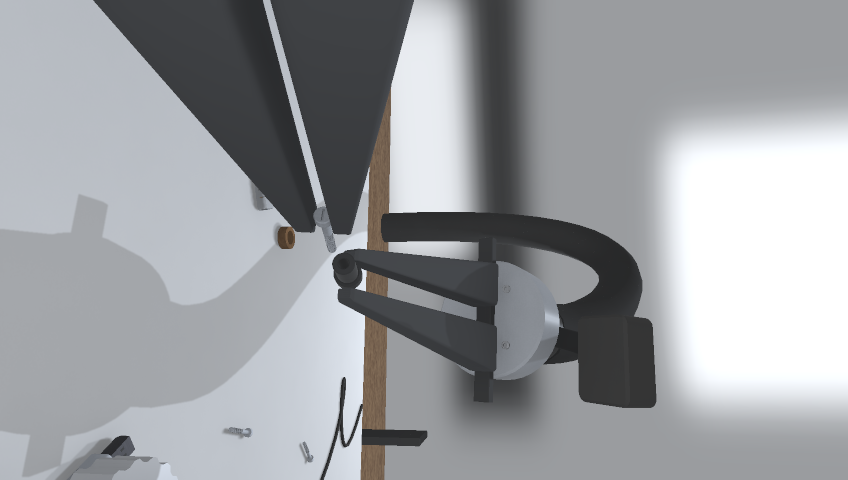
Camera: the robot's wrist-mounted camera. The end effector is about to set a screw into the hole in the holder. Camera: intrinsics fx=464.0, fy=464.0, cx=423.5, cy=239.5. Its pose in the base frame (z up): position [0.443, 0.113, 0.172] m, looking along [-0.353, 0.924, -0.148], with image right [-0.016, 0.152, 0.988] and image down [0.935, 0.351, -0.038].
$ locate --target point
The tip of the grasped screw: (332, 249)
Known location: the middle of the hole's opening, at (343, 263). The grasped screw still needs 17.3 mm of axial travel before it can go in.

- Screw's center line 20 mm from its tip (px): (324, 222)
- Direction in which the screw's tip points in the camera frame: [-0.07, 0.43, 0.90]
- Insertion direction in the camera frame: [-0.07, 0.28, 0.96]
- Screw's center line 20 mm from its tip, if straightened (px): (324, 231)
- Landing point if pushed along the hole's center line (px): (337, 261)
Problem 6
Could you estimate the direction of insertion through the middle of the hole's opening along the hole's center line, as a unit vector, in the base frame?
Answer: [-0.07, 0.97, -0.22]
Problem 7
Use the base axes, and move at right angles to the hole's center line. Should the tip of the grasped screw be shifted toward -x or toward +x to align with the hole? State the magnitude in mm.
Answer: +x, 0.7 mm
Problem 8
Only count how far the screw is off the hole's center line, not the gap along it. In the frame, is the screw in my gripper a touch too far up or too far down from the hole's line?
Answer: up
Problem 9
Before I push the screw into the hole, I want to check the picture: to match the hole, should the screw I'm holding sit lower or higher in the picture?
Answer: lower
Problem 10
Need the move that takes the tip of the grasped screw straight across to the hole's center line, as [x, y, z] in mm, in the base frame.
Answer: [0.7, 0.5, 2.2]
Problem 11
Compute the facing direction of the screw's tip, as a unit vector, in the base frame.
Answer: [0.08, 0.97, -0.22]
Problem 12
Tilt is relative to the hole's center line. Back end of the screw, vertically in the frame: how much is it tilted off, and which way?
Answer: 9°, up
